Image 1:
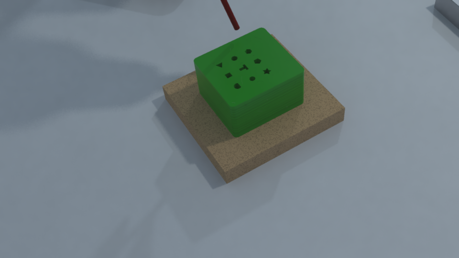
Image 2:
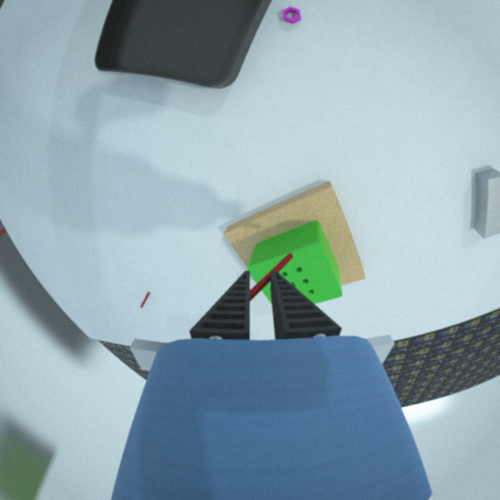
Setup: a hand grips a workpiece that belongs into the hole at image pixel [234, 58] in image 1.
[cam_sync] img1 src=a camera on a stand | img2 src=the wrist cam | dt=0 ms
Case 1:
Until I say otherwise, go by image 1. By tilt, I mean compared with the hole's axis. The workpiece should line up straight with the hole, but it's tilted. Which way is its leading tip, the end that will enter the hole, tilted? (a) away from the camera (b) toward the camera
b

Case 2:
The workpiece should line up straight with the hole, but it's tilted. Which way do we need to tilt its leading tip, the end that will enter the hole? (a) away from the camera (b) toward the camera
a

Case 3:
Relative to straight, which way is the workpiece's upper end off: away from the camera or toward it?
Its upper end is off away from the camera.

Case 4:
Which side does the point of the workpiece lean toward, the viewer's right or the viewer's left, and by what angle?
The viewer's right, 18°

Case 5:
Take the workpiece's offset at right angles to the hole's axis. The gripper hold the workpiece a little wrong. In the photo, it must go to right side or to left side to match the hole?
Left side

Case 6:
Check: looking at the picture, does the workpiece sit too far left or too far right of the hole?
Too far right

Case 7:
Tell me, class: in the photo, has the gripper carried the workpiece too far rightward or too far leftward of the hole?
It has carried it too far rightward.

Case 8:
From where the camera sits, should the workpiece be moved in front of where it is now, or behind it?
in front

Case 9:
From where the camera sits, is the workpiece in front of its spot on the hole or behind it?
behind

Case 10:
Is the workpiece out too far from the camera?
Yes
